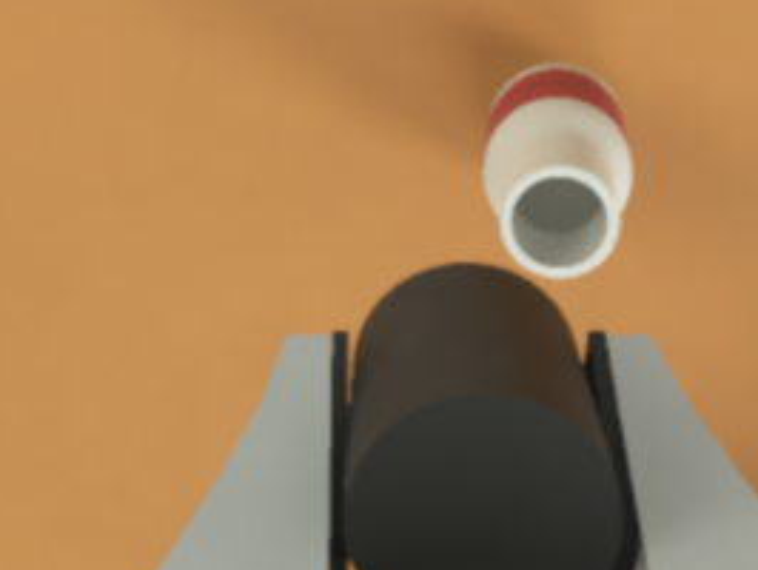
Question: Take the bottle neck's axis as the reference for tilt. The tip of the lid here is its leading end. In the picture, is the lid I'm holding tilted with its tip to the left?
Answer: Yes
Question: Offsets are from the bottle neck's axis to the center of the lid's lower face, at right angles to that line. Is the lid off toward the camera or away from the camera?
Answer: toward the camera
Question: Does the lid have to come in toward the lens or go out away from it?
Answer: out
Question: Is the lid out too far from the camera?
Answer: No
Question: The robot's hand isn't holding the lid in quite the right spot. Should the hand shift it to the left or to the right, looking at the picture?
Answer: It should shift it to the right.
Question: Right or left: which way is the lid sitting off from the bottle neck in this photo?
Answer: left
